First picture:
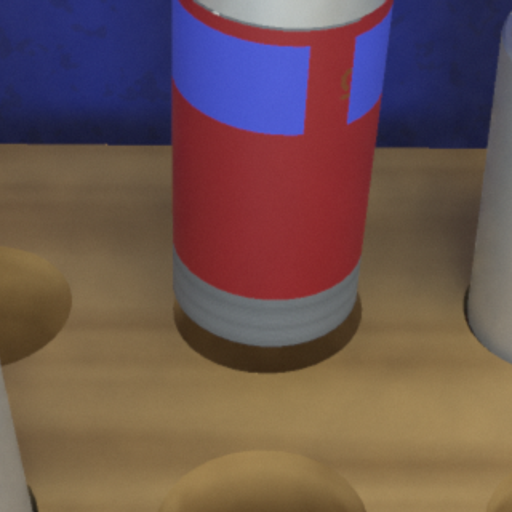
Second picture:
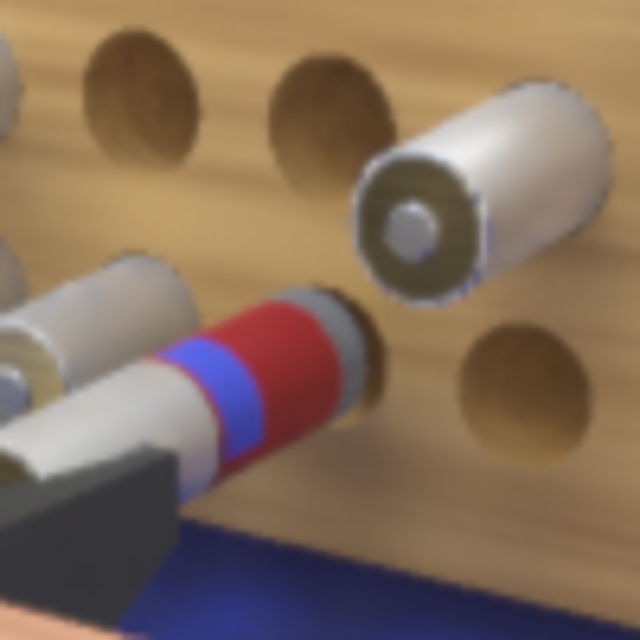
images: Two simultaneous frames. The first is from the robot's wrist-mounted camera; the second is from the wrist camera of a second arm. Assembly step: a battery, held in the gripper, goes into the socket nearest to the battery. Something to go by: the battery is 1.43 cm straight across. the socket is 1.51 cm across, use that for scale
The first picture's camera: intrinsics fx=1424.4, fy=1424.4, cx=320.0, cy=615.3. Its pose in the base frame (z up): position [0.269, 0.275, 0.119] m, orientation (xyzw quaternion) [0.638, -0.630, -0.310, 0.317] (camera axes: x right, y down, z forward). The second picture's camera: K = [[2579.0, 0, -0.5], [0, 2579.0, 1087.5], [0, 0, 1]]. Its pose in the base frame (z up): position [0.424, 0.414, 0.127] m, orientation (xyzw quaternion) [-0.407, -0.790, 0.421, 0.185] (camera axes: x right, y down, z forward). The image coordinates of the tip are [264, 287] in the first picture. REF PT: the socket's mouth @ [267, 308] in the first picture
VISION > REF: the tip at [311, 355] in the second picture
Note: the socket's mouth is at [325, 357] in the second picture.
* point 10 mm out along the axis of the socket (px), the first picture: [265, 203]
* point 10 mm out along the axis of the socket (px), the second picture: [275, 387]
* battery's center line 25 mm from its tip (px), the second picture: [165, 431]
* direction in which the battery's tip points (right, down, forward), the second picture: [0.65, -0.47, 0.60]
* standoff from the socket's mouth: 3 mm
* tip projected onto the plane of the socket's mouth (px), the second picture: [327, 346]
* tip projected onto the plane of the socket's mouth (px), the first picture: [265, 319]
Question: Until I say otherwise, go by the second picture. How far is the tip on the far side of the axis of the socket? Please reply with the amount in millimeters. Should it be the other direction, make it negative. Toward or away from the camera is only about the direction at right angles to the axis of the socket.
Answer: -1
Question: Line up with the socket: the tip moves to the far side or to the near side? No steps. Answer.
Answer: far side
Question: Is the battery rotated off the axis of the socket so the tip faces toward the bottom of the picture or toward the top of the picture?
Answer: down
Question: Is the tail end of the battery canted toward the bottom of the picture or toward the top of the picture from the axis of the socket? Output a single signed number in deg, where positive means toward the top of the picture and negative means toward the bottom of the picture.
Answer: +2
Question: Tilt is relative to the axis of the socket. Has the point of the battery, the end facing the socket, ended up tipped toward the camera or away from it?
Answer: Toward the camera
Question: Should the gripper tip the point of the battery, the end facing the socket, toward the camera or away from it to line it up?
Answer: Away from it
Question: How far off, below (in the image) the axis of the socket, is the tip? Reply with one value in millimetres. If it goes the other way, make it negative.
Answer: -1
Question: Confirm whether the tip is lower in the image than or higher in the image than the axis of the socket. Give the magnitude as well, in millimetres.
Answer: higher, 1 mm
